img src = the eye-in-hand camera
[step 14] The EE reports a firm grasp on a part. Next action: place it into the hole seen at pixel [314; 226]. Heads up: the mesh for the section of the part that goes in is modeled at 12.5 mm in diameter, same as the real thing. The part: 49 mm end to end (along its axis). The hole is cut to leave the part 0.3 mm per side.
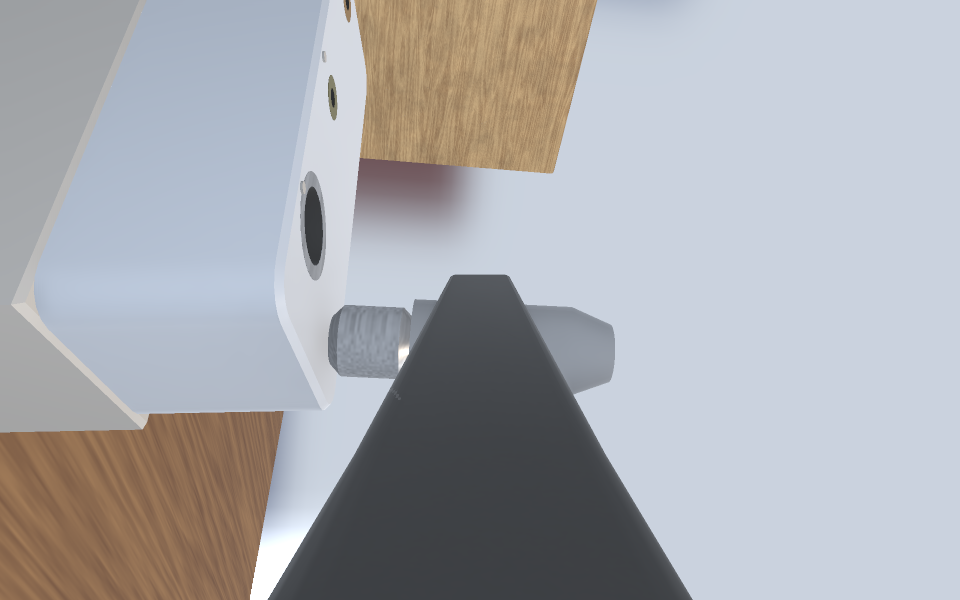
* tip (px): x=332, y=339
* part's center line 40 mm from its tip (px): x=560, y=351
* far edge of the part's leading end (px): x=337, y=337
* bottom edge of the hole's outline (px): x=315, y=265
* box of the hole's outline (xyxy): [304, 186, 322, 265]
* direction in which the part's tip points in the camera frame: [-1.00, -0.05, -0.02]
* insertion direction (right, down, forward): [-1.00, 0.02, -0.01]
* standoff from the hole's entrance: 2 mm
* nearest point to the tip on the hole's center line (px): x=323, y=226
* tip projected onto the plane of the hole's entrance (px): x=323, y=340
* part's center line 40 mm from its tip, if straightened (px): x=561, y=335
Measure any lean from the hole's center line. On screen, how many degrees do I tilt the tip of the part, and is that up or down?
4°, down
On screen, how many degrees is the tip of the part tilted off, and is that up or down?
4°, up
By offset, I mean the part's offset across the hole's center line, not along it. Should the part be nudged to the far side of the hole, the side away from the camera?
No
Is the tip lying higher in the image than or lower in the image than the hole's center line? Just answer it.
lower
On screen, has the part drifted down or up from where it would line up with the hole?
Down
